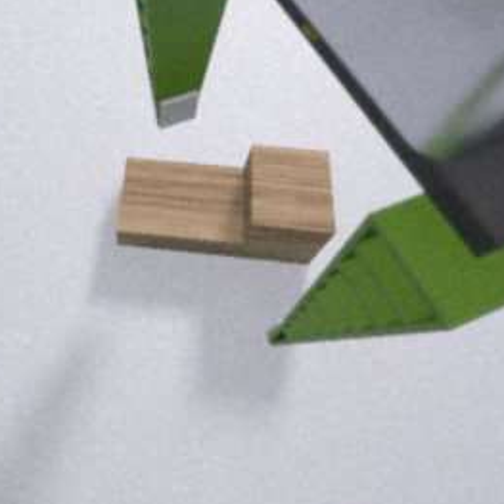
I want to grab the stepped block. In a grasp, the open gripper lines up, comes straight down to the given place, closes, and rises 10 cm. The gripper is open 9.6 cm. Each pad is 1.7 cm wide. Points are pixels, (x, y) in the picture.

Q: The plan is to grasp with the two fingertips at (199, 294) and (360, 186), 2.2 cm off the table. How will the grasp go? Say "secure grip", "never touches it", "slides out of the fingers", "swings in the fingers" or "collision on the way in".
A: slides out of the fingers
